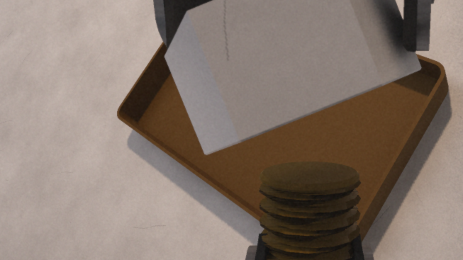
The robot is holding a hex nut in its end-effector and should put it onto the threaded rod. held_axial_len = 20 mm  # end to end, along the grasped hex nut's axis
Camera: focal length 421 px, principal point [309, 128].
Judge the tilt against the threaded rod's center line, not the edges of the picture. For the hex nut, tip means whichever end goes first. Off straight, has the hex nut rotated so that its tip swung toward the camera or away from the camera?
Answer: Toward the camera
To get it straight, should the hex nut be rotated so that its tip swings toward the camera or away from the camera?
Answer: Away from the camera
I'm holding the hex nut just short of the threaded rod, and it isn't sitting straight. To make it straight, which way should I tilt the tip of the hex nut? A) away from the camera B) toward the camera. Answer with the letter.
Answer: A
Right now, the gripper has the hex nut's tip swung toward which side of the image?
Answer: Right
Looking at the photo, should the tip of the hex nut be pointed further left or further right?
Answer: It should be pointed further left.
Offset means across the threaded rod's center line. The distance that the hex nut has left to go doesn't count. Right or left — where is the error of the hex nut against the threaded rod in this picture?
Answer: Right
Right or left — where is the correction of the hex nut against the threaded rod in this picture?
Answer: Left
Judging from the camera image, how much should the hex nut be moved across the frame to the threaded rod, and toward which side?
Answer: 0.6 mm toward the left
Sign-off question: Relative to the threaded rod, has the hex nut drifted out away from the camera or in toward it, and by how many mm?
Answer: In toward the camera, 15.5 mm
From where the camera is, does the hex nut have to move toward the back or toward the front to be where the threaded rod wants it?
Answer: back
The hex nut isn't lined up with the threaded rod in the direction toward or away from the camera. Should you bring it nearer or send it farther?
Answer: Farther
